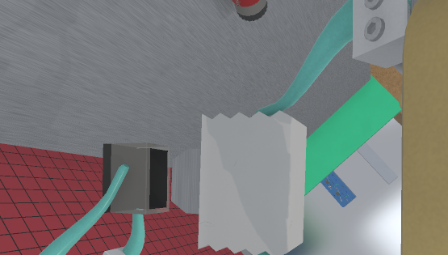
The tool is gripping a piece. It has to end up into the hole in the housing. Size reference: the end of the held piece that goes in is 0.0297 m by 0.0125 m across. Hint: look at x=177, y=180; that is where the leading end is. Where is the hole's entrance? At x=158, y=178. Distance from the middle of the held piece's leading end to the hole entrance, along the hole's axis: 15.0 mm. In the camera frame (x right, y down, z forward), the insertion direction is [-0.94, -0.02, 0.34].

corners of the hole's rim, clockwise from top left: x=150, y=148, x=167, y=150, x=166, y=207, x=149, y=209
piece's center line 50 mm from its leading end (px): x=272, y=184
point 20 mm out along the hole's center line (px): x=191, y=179
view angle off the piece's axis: 53°
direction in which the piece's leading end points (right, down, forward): [-0.94, -0.04, 0.34]
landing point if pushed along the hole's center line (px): x=152, y=180
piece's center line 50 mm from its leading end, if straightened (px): x=272, y=182

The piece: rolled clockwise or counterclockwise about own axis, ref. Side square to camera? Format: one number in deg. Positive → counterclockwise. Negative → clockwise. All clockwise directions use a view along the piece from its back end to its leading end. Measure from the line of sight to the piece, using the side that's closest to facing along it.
1

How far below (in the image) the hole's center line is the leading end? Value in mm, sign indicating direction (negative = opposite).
0.6

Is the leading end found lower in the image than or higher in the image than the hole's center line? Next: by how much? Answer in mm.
lower, 0.6 mm

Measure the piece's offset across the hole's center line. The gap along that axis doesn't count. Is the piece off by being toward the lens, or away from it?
Toward the lens, 4.7 mm.

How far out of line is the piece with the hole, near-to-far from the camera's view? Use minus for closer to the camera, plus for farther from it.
-4.7 mm

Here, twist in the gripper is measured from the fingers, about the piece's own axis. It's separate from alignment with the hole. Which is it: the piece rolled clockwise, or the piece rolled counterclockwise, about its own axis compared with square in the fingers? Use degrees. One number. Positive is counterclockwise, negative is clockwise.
0
